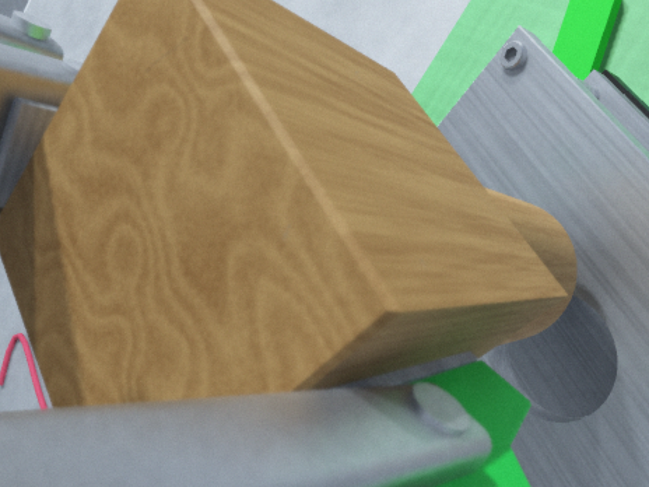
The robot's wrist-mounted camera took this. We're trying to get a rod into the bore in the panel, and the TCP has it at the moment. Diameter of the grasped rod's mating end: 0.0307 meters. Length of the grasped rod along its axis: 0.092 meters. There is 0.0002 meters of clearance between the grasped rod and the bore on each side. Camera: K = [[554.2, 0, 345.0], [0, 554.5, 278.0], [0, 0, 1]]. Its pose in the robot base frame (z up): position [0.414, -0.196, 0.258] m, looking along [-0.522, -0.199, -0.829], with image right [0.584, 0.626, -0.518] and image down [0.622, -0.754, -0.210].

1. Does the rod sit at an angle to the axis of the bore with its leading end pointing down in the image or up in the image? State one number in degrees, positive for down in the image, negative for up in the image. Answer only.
-1.6
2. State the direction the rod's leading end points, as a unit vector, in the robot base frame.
[-0.09, 0.20, -0.98]
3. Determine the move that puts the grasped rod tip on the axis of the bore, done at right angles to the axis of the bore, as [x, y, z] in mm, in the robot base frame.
[14.0, -14.0, -3.6]
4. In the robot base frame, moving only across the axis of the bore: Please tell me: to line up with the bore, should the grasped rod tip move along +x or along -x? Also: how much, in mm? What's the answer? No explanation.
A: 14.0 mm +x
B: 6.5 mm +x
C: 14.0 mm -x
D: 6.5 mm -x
A
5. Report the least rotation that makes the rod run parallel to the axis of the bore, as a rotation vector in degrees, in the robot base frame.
[7, -9, -3]
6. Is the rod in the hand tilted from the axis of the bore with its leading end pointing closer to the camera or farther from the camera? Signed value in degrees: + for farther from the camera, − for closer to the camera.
+12.0
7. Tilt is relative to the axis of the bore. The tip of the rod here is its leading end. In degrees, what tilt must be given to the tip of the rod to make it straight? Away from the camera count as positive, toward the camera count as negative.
-12.0°
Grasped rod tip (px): (503, 270)
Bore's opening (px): (549, 355)
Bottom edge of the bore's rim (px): (557, 422)
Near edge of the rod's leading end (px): (576, 260)
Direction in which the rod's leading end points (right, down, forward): [0.58, 0.00, 0.81]
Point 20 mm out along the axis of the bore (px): (503, 364)
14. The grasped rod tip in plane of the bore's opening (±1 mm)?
No
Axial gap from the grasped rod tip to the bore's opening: 16.9 mm
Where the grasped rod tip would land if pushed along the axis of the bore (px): (541, 271)
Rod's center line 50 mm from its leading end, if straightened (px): (331, 266)
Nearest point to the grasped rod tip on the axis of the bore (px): (511, 363)
